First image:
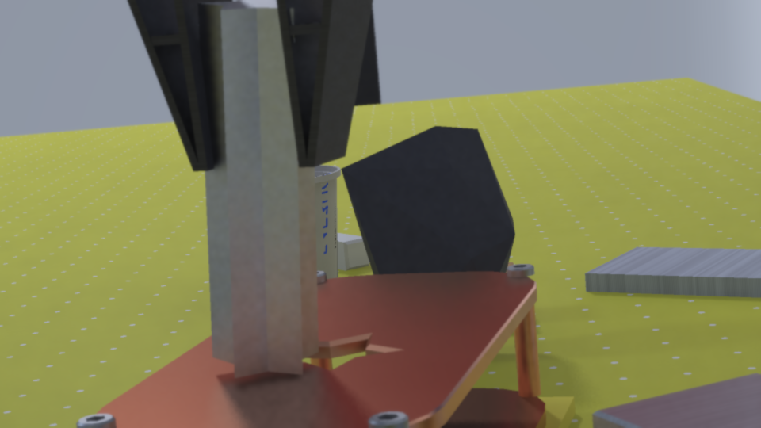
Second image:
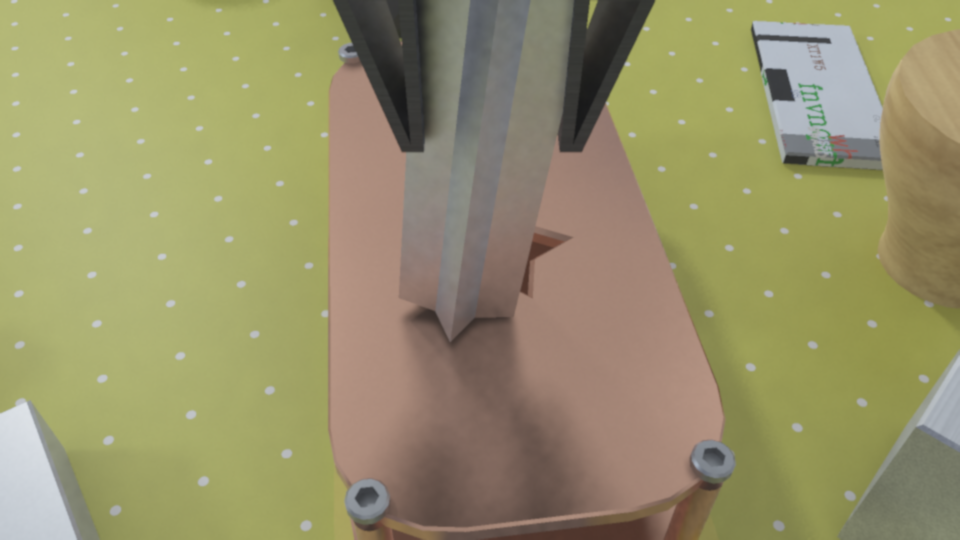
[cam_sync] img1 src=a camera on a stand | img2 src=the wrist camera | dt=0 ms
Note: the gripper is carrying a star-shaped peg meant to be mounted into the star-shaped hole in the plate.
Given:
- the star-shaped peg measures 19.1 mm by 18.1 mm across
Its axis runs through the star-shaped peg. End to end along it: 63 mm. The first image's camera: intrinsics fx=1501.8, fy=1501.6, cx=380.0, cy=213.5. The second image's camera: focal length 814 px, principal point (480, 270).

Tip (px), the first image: (266, 360)
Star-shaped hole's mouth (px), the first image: (329, 351)
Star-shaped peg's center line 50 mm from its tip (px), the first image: (257, 81)
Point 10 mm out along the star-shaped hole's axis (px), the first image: (324, 298)
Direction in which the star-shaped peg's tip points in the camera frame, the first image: [0.01, 0.97, 0.25]
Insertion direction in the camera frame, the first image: [0.09, 0.98, 0.15]
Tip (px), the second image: (458, 292)
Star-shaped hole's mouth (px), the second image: (495, 244)
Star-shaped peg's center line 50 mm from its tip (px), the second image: (496, 34)
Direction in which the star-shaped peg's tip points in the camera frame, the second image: [-0.11, 0.63, 0.77]
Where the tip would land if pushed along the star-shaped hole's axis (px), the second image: (459, 299)
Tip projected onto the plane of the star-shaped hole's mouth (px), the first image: (267, 369)
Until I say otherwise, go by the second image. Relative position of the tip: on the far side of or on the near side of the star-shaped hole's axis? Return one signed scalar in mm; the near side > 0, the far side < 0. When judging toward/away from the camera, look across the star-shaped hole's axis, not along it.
13
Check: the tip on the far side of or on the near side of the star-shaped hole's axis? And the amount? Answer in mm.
Near side, 13 mm
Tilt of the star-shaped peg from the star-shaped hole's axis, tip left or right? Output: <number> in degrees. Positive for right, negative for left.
-6
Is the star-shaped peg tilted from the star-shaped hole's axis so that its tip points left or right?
Left
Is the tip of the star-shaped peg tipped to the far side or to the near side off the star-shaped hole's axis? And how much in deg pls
Far side, 4°
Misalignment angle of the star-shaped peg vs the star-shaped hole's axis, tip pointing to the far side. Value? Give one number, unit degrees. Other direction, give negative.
4
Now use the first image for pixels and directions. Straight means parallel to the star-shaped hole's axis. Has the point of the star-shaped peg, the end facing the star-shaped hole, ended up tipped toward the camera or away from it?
Away from it
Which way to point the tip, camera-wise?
Toward the camera.
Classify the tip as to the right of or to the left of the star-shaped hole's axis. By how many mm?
Left, 12 mm
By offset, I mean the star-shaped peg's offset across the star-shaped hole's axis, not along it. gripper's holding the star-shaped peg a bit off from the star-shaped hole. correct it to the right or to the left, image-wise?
to the right
